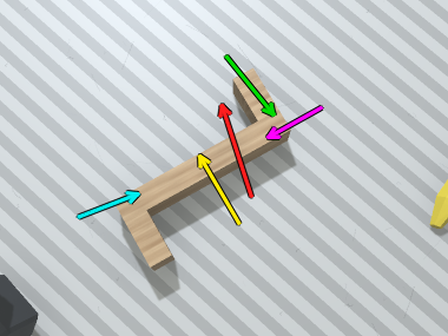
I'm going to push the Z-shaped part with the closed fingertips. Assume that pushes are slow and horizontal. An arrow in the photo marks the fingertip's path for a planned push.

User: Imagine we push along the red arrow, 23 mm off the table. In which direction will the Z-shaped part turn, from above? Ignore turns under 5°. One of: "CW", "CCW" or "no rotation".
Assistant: CCW
